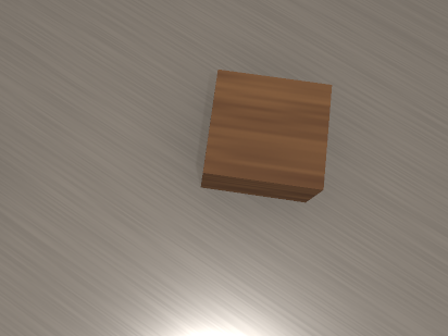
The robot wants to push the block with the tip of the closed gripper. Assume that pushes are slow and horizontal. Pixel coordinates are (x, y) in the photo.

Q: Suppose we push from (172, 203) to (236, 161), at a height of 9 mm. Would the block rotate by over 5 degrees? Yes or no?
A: No
